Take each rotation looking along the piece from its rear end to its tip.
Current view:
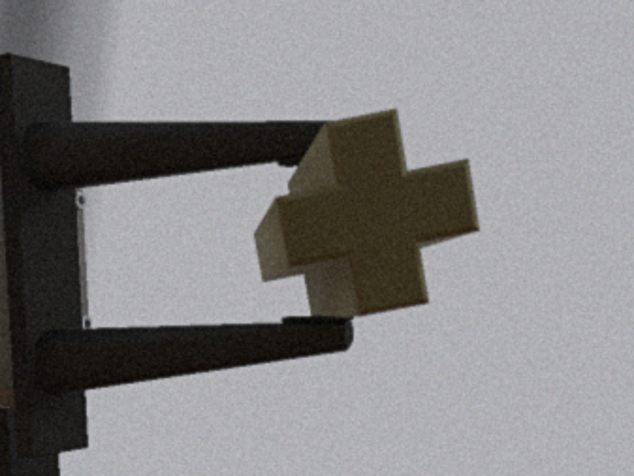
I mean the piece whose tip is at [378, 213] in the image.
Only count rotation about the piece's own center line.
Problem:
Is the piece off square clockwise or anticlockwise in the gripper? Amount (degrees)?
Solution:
clockwise, 8.8°

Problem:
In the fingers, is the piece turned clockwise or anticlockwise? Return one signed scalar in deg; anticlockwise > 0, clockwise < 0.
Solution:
-8.8
